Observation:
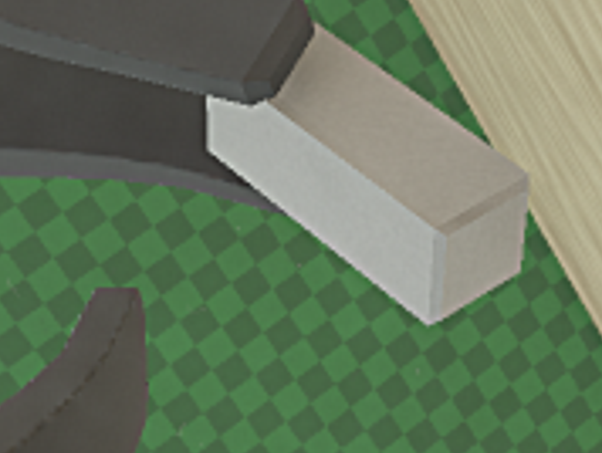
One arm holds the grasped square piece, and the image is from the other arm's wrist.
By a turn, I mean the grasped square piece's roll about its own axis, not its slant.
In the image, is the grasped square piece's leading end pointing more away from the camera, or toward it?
toward
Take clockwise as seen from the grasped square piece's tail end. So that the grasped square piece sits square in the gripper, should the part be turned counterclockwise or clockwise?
clockwise
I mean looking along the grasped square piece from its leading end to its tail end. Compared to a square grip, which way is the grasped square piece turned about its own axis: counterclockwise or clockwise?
clockwise
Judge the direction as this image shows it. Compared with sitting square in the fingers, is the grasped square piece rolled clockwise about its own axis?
yes
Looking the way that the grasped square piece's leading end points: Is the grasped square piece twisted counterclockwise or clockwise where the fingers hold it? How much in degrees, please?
18 deg counterclockwise
